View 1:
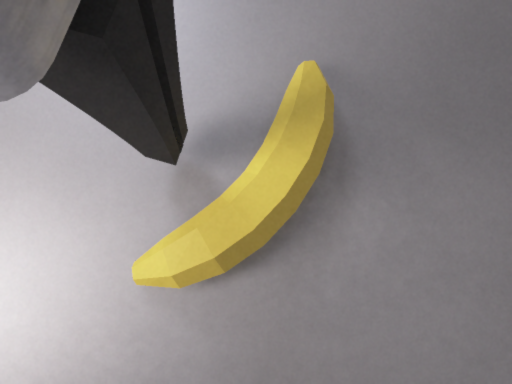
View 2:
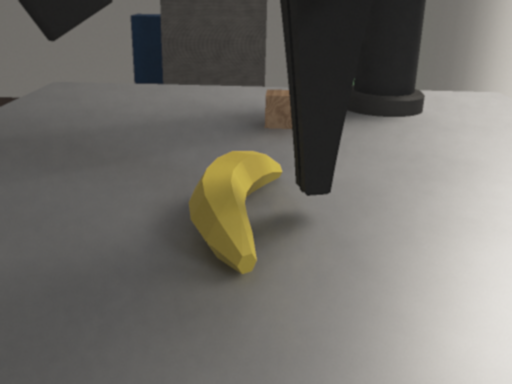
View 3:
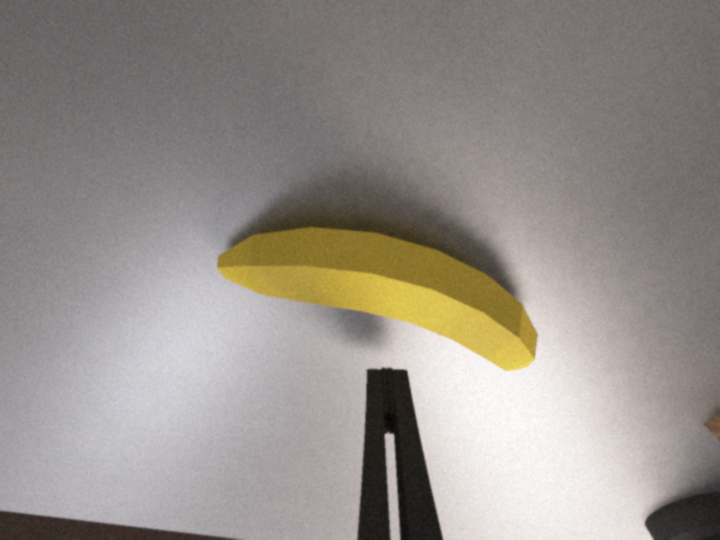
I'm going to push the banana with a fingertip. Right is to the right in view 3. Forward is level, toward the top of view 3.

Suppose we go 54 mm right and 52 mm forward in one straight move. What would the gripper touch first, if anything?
The banana
